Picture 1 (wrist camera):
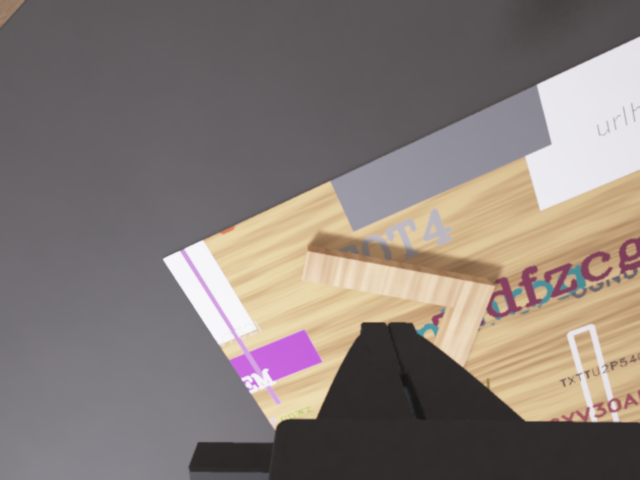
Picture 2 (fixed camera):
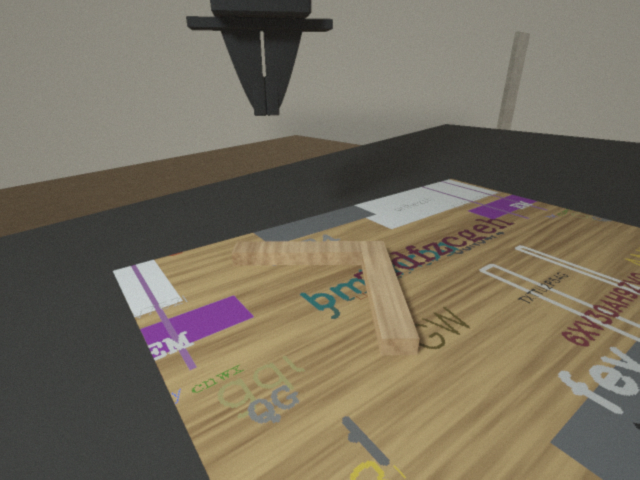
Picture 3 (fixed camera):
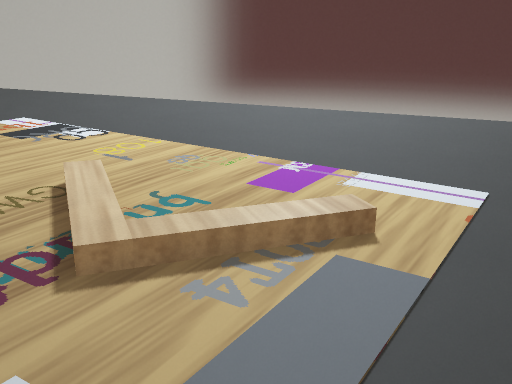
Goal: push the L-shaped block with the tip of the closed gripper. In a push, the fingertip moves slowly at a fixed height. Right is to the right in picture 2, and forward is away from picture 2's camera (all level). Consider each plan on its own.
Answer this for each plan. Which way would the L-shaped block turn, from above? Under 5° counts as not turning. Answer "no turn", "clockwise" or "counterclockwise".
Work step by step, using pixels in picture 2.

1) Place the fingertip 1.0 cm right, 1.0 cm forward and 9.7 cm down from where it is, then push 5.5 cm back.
Center of mass: (340, 269)
Path: (288, 235) to (282, 267)
Looking along the push, its line passes 4.1 cm right of the center of mass.
Pushing on the right turns it counterclockwise.
Answer: counterclockwise

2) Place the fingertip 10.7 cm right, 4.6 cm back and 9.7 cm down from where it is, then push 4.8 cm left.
Center of mass: (340, 269)
Path: (419, 268) to (351, 268)
Looking along the push, its line passes 0.1 cm right of the center of mass.
That leaves almost no lever to turn it.
Answer: no turn

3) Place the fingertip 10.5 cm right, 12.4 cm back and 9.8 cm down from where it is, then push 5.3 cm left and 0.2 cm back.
Center of mass: (340, 269)
Path: (453, 345) to (350, 348)
Looking along the push, its line passes 7.9 cm left of the center of mass.
Pushing on the left turns it clockwise.
Answer: clockwise

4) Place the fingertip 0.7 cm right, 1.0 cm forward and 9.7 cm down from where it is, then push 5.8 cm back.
Center of mass: (340, 269)
Path: (283, 234) to (276, 269)
Looking along the push, its line passes 4.4 cm right of the center of mass.
Pushing on the right turns it counterclockwise.
Answer: counterclockwise

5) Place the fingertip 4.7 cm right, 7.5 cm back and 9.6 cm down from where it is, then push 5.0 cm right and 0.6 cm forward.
Center of mass: (340, 269)
Path: (335, 290) to (413, 285)
Looking along the push, its line passes 2.8 cm right of the center of mass.
Pushing on the right turns it counterclockwise.
Answer: counterclockwise
